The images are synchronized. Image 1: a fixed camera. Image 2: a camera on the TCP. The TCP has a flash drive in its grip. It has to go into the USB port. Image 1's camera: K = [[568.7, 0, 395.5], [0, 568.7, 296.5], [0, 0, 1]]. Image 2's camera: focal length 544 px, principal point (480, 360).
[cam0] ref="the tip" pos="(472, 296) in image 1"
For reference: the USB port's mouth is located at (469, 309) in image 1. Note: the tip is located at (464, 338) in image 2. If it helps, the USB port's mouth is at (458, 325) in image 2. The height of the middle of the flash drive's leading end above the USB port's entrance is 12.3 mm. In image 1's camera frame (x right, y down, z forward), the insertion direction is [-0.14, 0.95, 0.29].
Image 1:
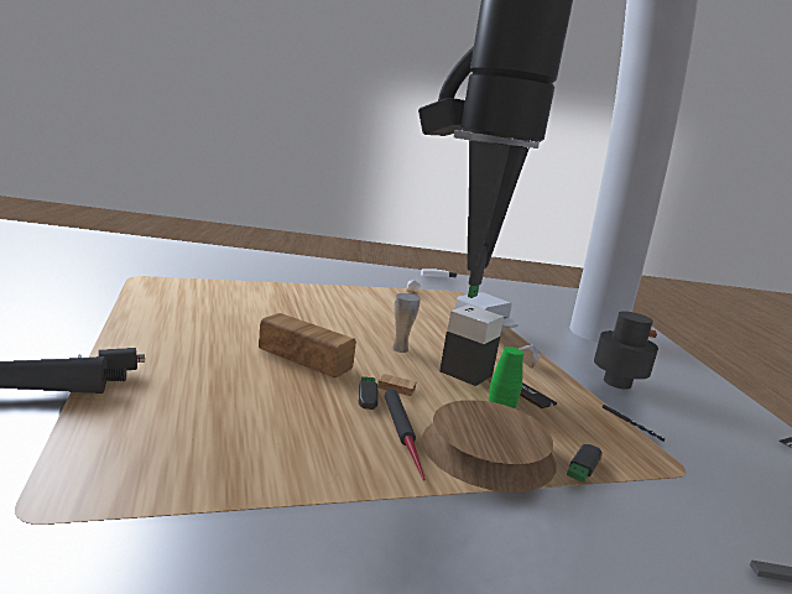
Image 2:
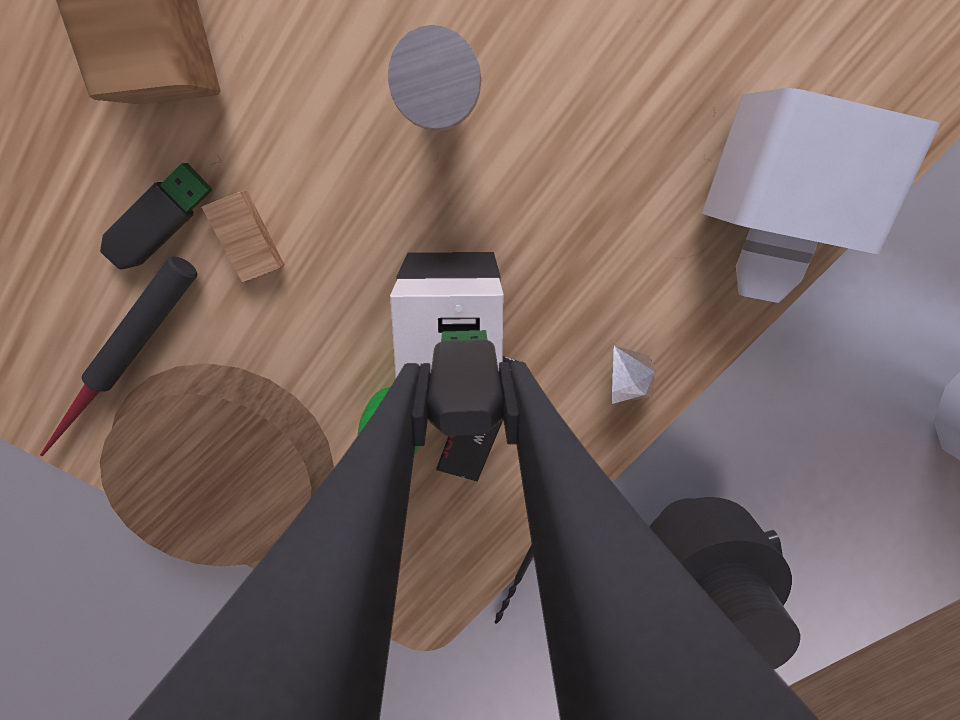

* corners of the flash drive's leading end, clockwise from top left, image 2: (441, 331), (486, 329), (486, 345), (442, 347)
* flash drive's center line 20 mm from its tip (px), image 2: (464, 367)
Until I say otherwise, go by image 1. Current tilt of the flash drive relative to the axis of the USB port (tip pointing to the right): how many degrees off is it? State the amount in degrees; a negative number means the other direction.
0.0
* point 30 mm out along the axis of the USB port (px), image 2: (458, 365)
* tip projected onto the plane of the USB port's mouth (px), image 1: (470, 309)
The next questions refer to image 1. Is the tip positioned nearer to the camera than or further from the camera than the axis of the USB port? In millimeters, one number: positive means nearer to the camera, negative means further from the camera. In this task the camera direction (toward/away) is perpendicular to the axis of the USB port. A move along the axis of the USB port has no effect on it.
-2
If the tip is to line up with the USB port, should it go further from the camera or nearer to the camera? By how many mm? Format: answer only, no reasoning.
2 mm nearer
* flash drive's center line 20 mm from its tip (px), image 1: (476, 275)
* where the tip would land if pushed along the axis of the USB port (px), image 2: (464, 324)
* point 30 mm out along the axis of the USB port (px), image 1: (475, 278)
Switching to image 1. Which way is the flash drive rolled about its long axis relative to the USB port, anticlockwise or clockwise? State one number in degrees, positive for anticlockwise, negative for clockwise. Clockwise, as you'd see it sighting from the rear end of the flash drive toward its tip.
1.6
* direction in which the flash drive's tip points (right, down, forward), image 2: [-0.03, -0.38, 0.93]
